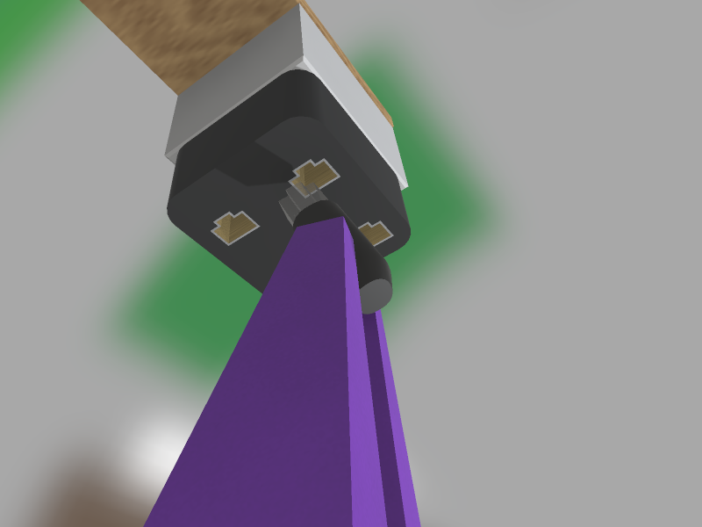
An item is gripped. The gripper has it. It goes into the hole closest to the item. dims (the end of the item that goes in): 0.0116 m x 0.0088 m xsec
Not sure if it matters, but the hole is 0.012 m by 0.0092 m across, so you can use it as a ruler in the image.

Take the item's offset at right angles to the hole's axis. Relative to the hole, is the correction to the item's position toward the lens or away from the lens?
Toward the lens
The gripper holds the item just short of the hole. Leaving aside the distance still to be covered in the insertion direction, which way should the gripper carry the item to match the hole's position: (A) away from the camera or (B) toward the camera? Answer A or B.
B
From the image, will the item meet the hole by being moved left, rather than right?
No
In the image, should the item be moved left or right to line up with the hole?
Right
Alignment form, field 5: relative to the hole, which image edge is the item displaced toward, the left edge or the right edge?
Left edge
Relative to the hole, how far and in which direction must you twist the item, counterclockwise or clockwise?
Twist it 17° counterclockwise.
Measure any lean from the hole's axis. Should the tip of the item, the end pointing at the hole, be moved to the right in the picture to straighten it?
Yes
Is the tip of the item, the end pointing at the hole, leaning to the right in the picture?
No
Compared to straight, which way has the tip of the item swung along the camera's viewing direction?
Away from the camera
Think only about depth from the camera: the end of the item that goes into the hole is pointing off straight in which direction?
Away from the camera
